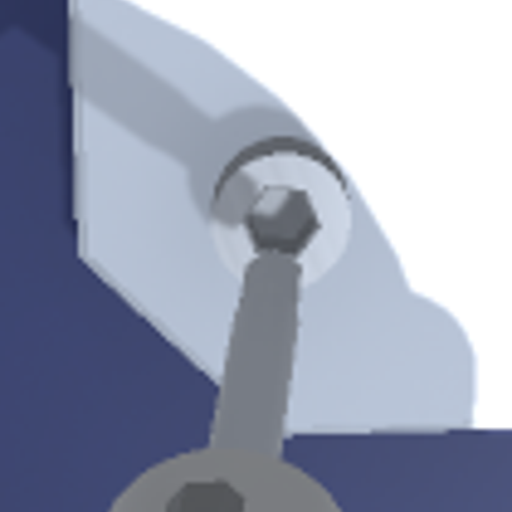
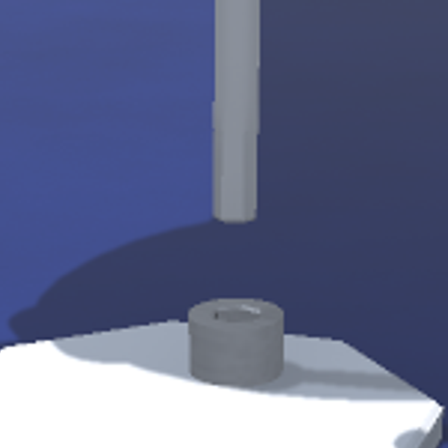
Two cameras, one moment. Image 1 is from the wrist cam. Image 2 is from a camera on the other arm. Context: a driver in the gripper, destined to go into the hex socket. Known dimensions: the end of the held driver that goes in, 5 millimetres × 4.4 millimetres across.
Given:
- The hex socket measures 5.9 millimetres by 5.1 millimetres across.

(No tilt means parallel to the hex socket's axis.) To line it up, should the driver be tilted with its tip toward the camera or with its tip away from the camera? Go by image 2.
Tilt it 7° with its tip away from the camera.

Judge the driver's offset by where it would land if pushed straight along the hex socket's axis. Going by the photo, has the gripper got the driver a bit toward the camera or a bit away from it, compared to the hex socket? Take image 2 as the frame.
A bit away from the camera, 2 mm.

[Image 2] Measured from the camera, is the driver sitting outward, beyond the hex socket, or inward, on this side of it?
Outward
